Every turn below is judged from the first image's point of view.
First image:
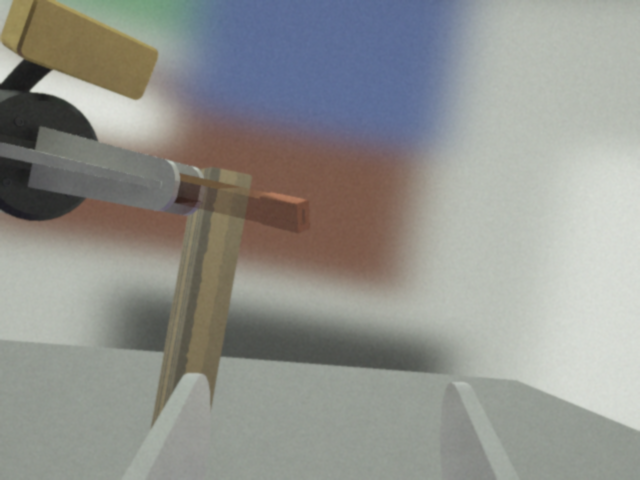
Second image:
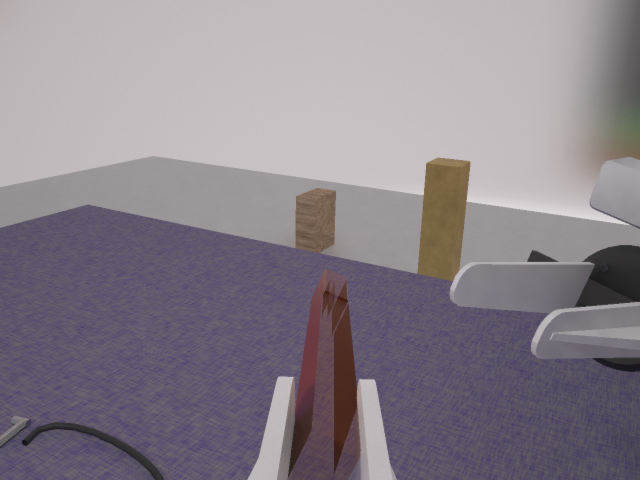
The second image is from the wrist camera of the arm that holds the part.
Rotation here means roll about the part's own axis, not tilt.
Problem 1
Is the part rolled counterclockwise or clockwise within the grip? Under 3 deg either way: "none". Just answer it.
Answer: counterclockwise
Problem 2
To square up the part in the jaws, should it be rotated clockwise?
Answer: yes
